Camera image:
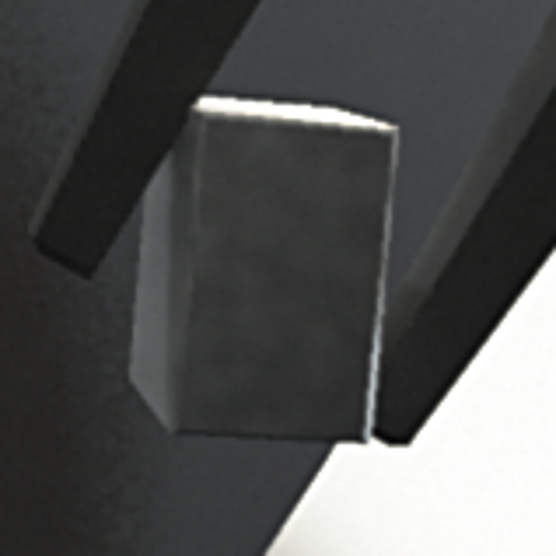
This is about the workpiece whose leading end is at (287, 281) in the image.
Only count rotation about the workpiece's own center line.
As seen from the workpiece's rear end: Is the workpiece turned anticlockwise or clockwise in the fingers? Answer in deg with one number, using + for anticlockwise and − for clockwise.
-25

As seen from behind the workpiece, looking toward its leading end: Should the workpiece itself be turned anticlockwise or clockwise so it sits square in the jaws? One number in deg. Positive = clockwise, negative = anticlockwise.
-25

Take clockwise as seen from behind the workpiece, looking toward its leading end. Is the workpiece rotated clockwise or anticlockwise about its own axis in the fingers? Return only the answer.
Clockwise
